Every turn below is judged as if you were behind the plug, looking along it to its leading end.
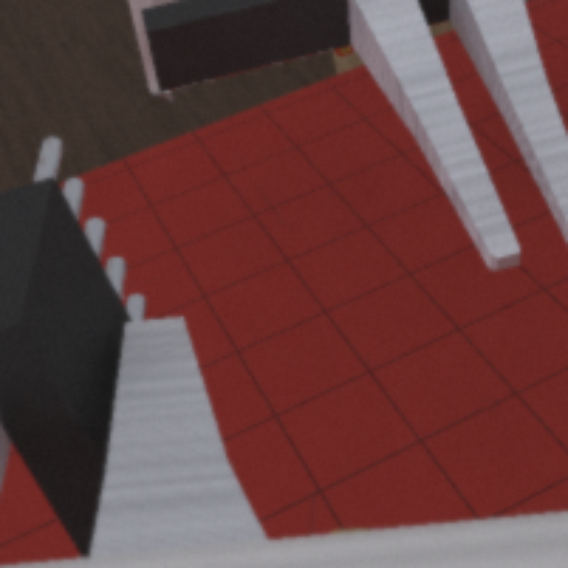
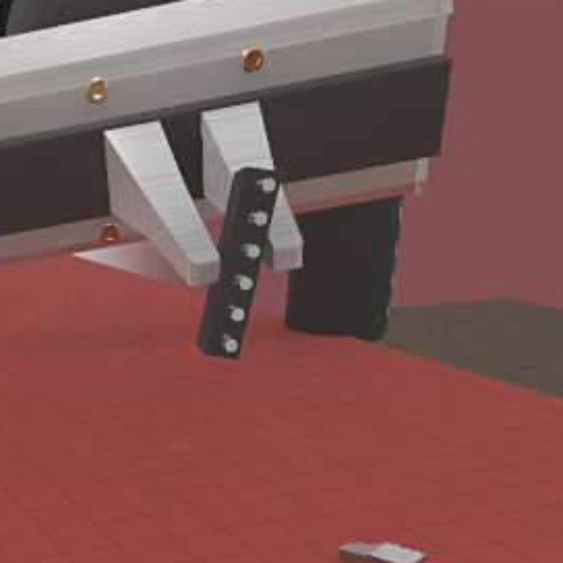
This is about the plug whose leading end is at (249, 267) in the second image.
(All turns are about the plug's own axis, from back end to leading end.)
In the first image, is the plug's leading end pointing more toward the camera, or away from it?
Away
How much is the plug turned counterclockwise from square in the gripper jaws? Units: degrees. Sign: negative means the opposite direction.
+18
